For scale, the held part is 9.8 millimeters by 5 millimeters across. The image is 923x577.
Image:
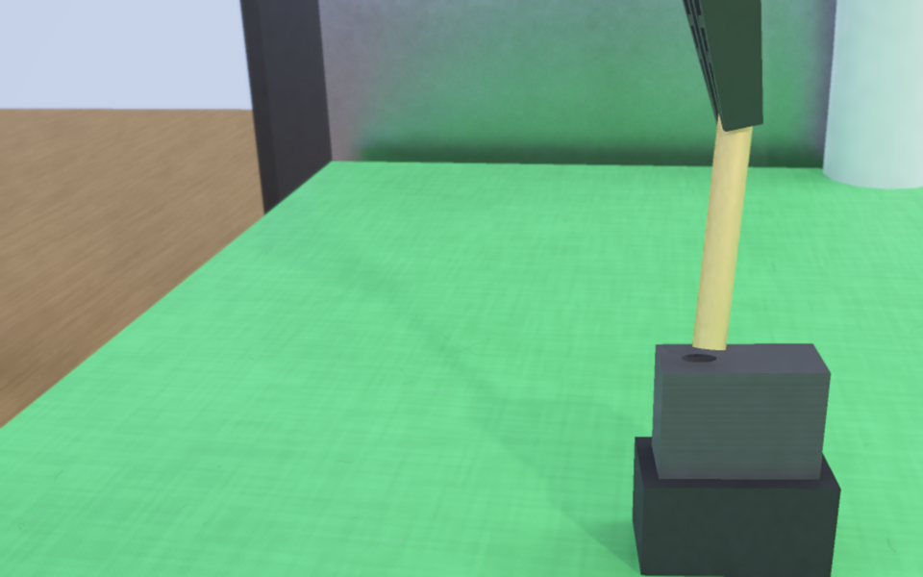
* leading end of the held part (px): x=708, y=347
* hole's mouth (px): x=699, y=358
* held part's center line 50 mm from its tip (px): x=729, y=176
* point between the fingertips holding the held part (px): x=739, y=124
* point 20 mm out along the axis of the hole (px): x=702, y=295
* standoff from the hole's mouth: 5.0 mm
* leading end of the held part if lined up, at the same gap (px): x=699, y=342
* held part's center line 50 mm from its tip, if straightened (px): x=718, y=182
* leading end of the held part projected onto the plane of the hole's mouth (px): x=707, y=363
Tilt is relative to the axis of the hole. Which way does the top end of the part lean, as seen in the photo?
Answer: Right
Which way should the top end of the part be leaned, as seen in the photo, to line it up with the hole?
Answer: Left
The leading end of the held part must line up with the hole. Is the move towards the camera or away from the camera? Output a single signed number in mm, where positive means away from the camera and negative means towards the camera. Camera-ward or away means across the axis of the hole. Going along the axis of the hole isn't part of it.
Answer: 3.1
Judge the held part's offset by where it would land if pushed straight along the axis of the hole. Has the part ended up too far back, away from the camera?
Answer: No
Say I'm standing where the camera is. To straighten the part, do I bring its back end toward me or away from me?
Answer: Toward
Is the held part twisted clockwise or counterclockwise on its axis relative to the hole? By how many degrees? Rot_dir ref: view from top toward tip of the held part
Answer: 0°
